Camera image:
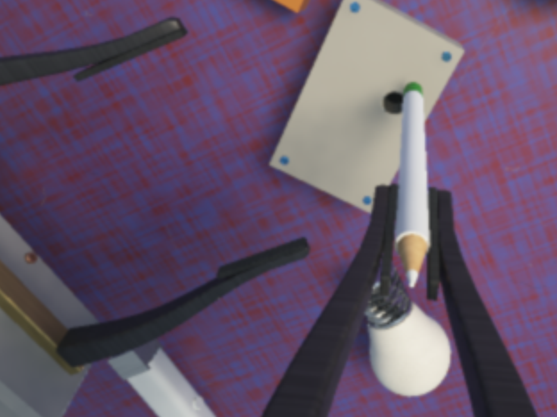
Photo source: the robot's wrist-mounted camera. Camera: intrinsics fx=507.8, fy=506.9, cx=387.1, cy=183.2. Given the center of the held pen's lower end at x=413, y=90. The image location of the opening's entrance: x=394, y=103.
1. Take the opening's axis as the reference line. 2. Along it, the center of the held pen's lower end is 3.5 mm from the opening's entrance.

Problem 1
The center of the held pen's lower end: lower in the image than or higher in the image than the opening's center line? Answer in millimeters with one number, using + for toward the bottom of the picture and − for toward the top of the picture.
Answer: -6.7

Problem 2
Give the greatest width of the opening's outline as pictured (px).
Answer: 23 px

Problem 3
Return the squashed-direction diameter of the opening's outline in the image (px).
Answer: 22 px

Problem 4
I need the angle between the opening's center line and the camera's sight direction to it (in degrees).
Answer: 14 deg

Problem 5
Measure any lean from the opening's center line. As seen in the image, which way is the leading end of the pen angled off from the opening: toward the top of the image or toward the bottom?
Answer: top

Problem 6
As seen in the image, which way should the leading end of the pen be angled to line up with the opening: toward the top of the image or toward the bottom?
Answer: bottom

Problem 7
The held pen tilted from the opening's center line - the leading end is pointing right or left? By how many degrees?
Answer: 0 deg

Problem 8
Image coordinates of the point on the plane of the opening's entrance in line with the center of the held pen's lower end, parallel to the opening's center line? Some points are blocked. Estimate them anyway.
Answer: x=413, y=88

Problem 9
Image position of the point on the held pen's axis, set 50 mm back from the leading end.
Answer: x=412, y=136

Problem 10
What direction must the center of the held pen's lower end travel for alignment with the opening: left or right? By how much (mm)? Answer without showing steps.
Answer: left, 8.1 mm

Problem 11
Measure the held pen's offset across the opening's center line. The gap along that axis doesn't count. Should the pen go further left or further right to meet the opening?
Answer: left
